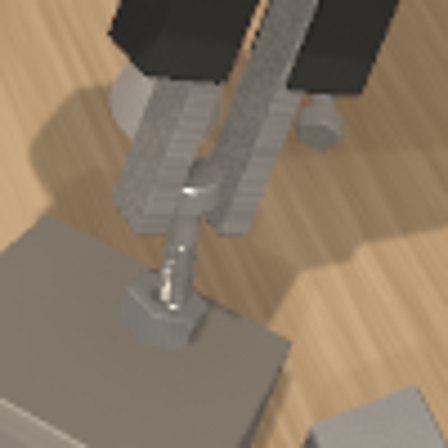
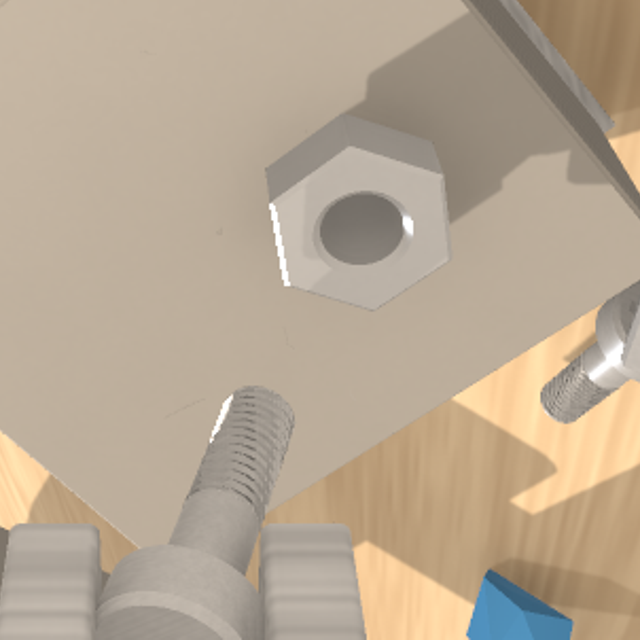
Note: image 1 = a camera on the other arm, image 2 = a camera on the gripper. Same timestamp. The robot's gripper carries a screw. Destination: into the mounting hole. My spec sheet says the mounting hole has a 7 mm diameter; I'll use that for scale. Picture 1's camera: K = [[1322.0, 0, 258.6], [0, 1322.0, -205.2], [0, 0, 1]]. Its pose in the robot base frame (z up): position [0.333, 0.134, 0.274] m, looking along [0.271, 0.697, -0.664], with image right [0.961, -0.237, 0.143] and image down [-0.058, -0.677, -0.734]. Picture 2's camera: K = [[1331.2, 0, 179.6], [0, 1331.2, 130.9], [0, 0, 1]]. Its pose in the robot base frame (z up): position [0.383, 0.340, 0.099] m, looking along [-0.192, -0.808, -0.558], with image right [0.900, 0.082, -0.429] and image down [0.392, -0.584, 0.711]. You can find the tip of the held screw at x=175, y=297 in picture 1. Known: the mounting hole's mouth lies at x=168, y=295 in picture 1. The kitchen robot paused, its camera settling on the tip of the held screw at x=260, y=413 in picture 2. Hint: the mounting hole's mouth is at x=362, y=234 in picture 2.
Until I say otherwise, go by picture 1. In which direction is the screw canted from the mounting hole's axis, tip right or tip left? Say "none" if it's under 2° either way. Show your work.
Tip at x=175, y=297
20 mm back along its center line: x=186, y=200
If it were straight, that would be at x=214, y=197
The difference has a component of 25.2 px left
At about 5.79 px/mm, that's 25.2 / 5.79 = 4.4 mm
Its tail end leans asin(4.4 / 20) = 13° that way, so its tip points right
Answer: Right
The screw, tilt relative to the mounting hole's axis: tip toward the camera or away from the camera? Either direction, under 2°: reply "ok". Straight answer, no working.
Away
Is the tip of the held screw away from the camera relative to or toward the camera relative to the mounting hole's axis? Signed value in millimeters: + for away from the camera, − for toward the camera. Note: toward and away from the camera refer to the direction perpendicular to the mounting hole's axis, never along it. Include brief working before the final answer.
Picture 1: tip at x=175, y=297, mounting hole at x=168, y=295
Picture 2: tip at x=260, y=413, mounting hole at x=362, y=234
Let g be the gap along the axis, d the offset away from picture 1's camera, and s the offset to the right in picture 1
s ≈ 1.3 mm
In picture 1 it looks 0.2 mm out along the axis: 0.87 g + 0.49 d = 0.2
In picture 2 it looks -11.2 mm across the axis (right is positive): 0.82 d + 0.57 s = -11.2
Solving: g = 8.4 mm, d = -14.6 mm
Answer: -14.6
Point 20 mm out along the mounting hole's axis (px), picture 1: x=205, y=202
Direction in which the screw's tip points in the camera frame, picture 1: [-0.11, 0.95, 0.30]
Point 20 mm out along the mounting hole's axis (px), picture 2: x=398, y=389
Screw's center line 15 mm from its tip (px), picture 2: x=211, y=545
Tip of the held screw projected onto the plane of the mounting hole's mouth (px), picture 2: x=254, y=350
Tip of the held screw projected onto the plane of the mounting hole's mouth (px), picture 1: x=159, y=338
